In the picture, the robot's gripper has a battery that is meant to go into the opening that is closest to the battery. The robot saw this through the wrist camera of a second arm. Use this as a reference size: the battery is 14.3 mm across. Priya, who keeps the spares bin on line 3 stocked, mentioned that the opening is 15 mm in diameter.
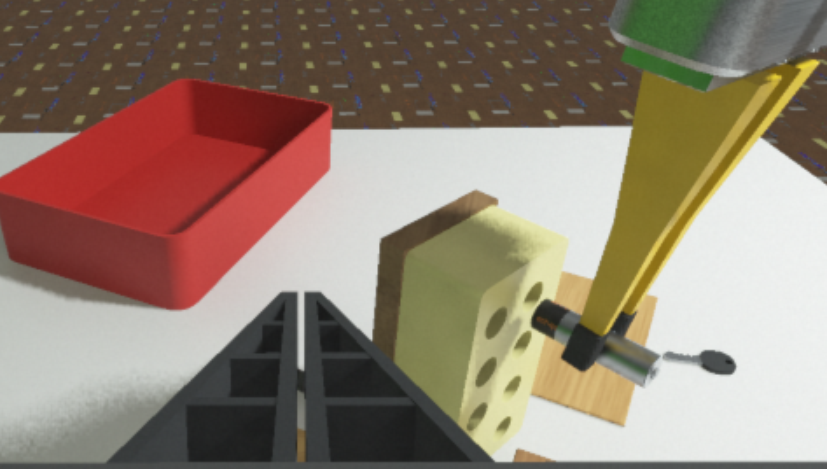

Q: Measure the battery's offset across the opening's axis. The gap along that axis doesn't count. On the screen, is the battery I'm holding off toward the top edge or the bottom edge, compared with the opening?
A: bottom

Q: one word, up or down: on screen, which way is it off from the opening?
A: down

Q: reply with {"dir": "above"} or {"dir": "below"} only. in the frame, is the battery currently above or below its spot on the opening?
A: {"dir": "below"}
